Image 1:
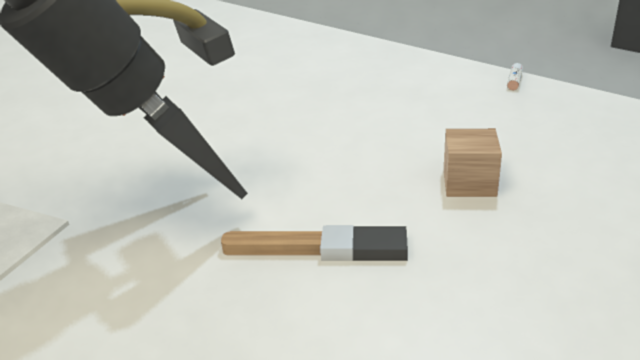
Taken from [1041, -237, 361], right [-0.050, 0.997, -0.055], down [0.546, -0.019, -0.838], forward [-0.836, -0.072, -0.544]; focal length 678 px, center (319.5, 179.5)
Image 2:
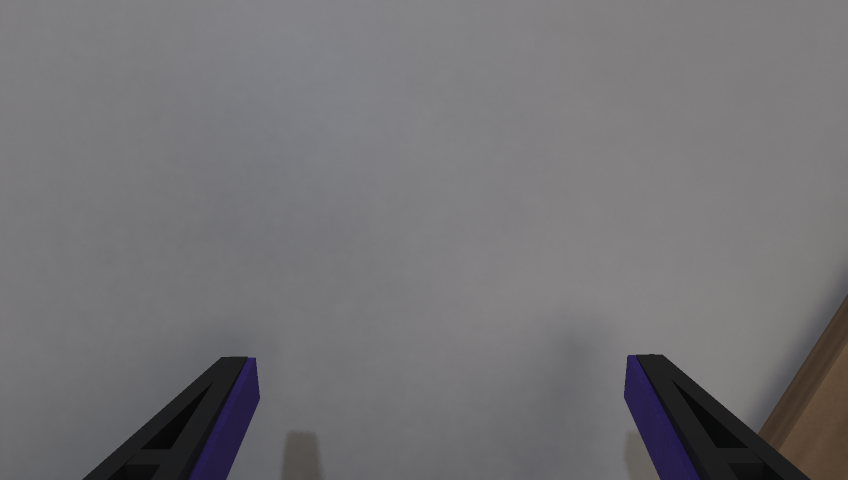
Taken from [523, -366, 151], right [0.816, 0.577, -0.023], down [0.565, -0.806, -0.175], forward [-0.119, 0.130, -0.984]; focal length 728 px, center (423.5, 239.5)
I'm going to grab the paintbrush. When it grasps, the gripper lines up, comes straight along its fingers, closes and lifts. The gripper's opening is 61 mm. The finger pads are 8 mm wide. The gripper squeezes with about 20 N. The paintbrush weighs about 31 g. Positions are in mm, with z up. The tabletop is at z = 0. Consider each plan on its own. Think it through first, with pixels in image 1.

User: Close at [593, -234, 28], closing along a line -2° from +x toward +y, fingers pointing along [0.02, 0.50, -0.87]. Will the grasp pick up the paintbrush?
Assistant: Open fingertips: [372, 245] and [374, 200]
Their height above the table: 28 mm
Way in: clear.
Between the pads: nothing. They close 16 mm short of it.
Answer: No

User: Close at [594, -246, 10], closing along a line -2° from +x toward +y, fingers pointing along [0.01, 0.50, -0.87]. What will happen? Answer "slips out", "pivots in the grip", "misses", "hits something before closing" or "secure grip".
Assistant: Open fingertips: [359, 263] and [361, 218]
Their height above the table: 10 mm
Way in: clear.
The fingers overlap it by 6 mm from their tips.
Width at the pads: 31 mm
Once gripped, the pads press on it head-on.
Weight: about 31 g
Center of mass: [323, 243]
The pads can hold that.
Answer: secure grip

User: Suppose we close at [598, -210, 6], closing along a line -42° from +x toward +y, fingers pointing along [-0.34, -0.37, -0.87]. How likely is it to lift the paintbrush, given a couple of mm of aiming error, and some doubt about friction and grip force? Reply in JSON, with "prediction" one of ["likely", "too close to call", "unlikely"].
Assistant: Open fingertips: [379, 263] and [426, 228]
Their height above the table: 6 mm
Way in: clear.
The fingers overlap it by 9 mm from their tips.
They meet a corner or a slope.
That's too steep for friction to hold.
Answer: {"prediction": "unlikely"}
